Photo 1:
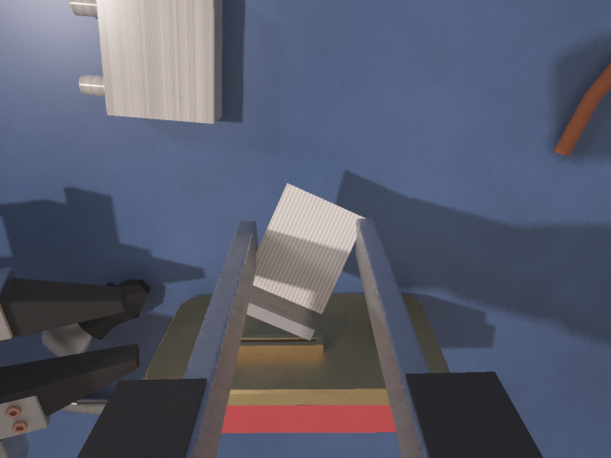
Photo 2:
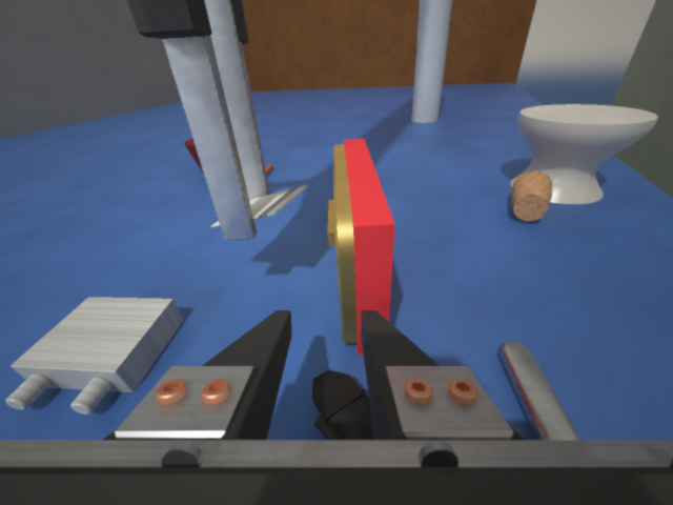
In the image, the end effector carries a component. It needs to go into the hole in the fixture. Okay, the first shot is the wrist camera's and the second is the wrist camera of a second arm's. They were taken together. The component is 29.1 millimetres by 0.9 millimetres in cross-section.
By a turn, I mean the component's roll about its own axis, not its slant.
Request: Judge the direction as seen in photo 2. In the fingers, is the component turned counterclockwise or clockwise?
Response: Clockwise
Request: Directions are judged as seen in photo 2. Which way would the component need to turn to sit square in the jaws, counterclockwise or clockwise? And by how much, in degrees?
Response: Counterclockwise, 4.8°
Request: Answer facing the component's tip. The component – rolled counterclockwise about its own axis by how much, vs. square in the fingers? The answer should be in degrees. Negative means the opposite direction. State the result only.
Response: -4.8
